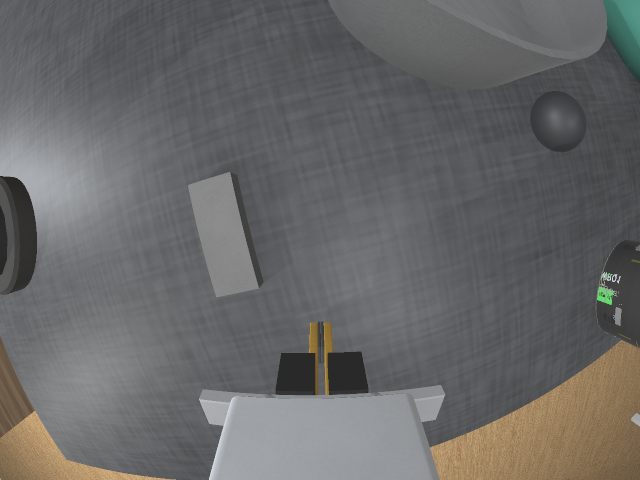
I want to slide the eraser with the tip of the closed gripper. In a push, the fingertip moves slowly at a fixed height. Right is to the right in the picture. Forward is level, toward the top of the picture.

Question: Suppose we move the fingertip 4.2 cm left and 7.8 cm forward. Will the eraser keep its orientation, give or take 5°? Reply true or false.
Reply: false

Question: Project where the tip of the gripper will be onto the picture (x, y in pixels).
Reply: (231, 167)

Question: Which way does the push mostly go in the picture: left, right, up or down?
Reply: up

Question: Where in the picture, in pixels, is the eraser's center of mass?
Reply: (225, 235)
